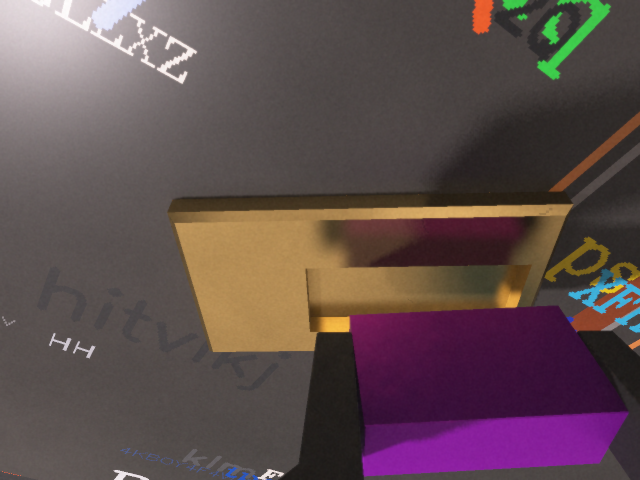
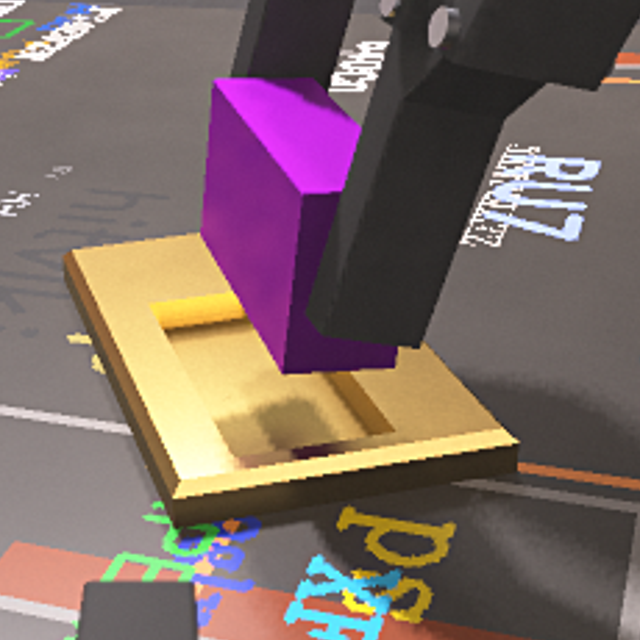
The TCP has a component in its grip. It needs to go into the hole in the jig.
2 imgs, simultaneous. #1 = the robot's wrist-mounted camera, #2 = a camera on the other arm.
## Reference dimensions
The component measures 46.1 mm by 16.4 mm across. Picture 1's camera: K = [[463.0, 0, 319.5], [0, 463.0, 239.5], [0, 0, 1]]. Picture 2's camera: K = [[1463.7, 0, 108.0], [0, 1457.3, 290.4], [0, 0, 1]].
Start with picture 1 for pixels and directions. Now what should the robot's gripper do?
Swing the component's rear end 4.5° left and 4.5° away from the camera, pivoting on its leading end. Shift the component 6.6 mm left. Then guide it straight in.
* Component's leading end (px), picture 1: (448, 335)
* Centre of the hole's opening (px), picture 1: (412, 300)
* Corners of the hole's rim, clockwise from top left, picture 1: (305, 268), (532, 264), (508, 329), (309, 332)
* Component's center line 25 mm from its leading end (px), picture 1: (485, 435)
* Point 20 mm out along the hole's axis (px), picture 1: (425, 367)
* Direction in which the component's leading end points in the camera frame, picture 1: [-0.04, -0.57, 0.82]
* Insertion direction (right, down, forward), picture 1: [0.01, -0.65, 0.76]
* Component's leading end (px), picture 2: (289, 297)
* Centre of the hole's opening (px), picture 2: (260, 361)
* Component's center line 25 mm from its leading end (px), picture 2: (306, 143)
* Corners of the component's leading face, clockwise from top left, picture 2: (200, 236), (295, 233), (395, 369), (281, 375)
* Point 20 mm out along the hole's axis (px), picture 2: (258, 246)
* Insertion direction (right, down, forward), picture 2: [0.06, 0.91, 0.41]
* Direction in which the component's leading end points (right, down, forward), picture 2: [-0.05, 0.89, 0.45]
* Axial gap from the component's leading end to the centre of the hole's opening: 13.5 mm
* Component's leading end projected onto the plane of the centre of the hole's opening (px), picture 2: (290, 375)
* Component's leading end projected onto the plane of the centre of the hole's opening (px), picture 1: (438, 292)

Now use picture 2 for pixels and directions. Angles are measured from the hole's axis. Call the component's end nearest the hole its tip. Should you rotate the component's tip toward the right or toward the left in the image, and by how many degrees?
Toward the right, 6.2°

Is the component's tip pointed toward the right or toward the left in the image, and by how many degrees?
Toward the left, 6.2°
